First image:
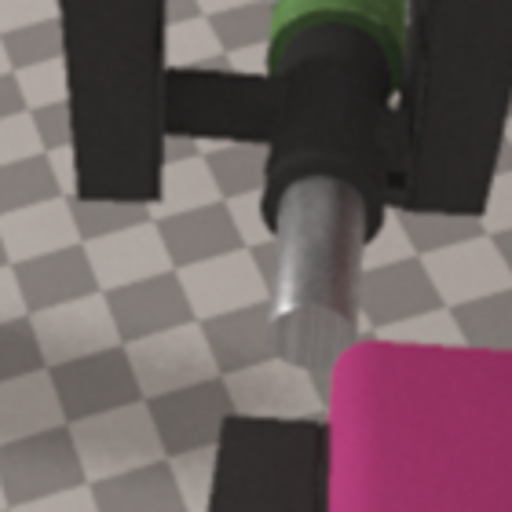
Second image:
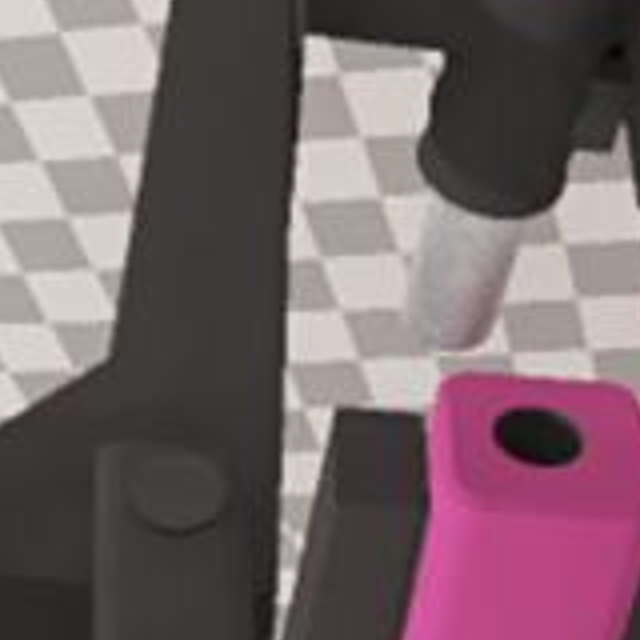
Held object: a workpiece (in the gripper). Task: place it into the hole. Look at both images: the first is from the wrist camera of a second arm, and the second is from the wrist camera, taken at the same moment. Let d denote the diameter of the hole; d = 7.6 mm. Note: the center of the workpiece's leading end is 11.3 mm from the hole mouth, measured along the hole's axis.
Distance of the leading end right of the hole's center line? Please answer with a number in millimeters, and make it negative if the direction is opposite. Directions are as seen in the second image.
-9.0
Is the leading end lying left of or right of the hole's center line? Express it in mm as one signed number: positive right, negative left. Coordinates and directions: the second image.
-9.0
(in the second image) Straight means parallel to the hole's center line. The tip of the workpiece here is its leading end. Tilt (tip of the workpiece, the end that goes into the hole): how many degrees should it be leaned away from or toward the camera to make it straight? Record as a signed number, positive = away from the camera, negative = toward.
-10°
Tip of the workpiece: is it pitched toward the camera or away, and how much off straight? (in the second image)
Away, 10°
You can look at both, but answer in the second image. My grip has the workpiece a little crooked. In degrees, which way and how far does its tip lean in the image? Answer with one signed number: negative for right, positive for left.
5°
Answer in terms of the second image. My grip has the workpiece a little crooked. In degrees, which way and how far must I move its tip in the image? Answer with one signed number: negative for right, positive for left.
-5°
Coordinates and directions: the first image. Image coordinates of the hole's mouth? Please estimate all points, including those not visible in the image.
[430, 432]
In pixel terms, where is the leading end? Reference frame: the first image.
[311, 338]
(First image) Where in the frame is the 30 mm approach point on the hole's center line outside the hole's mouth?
[416, 232]
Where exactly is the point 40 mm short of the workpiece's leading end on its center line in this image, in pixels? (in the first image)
[336, 53]
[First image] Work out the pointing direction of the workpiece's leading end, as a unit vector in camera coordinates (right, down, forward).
[-0.14, 0.79, -0.60]
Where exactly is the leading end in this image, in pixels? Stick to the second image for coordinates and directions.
[446, 317]
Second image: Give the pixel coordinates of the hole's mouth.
[538, 436]
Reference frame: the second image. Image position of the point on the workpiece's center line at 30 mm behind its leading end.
[535, 13]
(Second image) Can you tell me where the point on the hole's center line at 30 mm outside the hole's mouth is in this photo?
[611, 116]
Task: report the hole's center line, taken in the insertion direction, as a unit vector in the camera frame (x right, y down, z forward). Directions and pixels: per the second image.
[-0.06, 0.84, 0.55]
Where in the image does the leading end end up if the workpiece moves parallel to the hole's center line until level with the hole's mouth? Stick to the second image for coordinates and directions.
[424, 430]
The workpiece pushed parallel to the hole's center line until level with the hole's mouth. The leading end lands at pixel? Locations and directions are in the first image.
[309, 420]
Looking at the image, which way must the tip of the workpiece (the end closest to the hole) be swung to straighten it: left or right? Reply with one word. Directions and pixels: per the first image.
right
